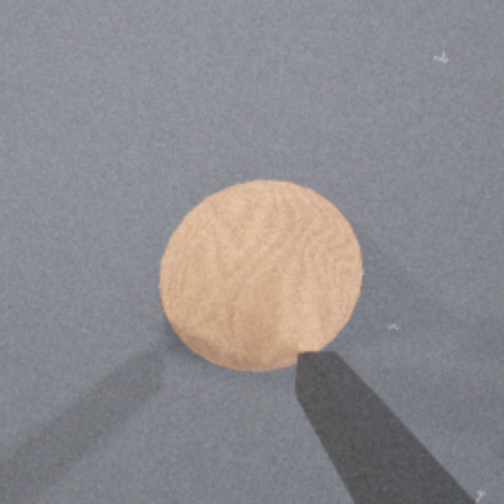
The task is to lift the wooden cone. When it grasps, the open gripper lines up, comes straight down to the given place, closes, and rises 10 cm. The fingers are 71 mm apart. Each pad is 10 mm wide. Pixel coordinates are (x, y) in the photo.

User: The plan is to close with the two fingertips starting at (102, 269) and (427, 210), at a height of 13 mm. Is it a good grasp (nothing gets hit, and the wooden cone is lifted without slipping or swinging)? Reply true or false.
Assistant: false
